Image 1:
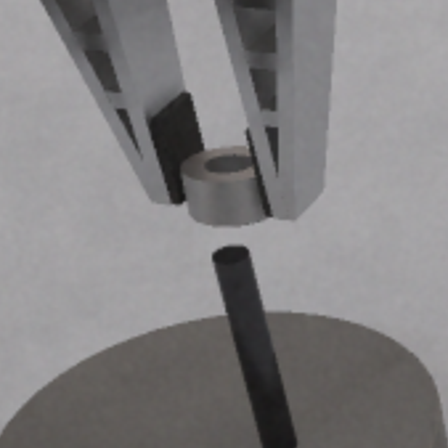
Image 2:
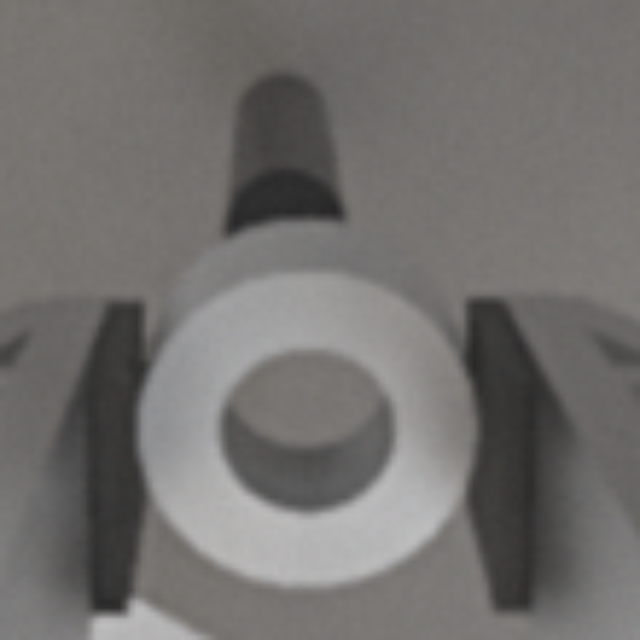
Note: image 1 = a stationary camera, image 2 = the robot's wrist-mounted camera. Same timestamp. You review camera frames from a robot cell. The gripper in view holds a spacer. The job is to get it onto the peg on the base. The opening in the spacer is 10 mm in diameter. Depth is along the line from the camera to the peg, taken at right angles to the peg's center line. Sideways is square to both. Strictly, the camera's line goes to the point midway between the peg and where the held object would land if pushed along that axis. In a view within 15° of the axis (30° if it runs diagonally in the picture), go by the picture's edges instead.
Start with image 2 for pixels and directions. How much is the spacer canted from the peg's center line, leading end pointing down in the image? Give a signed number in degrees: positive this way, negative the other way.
-7
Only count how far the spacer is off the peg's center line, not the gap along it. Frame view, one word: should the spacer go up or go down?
up
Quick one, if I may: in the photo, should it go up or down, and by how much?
Up, 7.2 mm
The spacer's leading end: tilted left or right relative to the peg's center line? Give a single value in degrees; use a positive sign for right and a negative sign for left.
0
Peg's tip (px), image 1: [230, 254]
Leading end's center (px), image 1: [236, 208]
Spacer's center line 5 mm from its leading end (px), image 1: [232, 185]
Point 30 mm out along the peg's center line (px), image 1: [196, 122]
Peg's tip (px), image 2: [285, 229]
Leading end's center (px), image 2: [305, 368]
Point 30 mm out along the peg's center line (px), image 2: [289, 339]
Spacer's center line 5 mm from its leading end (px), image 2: [306, 400]
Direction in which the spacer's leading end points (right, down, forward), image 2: [0.00, -0.29, 0.96]
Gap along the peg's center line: 6.4 mm
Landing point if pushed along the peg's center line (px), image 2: [304, 344]
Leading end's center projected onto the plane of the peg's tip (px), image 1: [243, 235]
